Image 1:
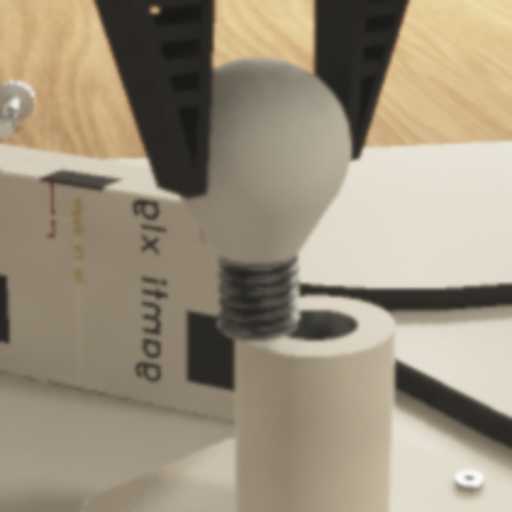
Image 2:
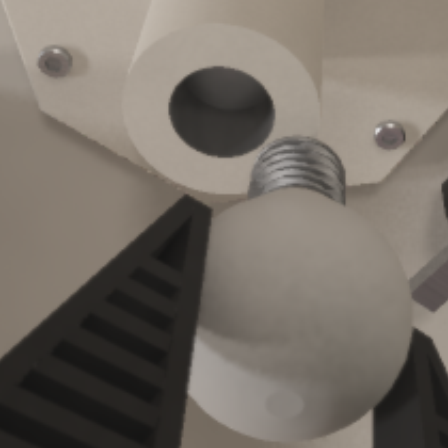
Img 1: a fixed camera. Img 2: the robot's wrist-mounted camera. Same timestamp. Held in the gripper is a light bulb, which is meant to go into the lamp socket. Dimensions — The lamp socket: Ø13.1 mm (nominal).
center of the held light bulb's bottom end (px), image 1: (258, 327)

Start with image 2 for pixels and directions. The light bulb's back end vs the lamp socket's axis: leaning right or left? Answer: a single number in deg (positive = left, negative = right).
0

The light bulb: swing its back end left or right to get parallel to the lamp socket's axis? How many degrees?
0°
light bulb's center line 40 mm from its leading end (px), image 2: (284, 403)
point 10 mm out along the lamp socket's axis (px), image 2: (214, 157)
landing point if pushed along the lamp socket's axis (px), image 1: (258, 345)
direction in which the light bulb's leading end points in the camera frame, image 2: [-0.05, -0.58, 0.81]
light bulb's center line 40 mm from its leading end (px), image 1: (259, 60)
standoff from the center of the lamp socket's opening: 2.9 mm
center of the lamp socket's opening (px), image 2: (222, 113)
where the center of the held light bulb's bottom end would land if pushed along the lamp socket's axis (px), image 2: (299, 161)
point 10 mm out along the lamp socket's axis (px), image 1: (317, 263)

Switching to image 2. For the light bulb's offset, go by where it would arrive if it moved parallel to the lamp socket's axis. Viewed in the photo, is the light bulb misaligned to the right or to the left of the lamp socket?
Right

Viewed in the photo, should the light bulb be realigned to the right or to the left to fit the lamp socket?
Left
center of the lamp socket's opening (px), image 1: (316, 324)

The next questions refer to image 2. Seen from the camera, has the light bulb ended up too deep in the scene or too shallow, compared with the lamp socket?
Too deep

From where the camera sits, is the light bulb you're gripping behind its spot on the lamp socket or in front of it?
Behind
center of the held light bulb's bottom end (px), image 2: (298, 173)

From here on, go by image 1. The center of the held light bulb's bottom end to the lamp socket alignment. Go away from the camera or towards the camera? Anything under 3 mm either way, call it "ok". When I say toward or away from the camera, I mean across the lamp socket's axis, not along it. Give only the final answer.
away
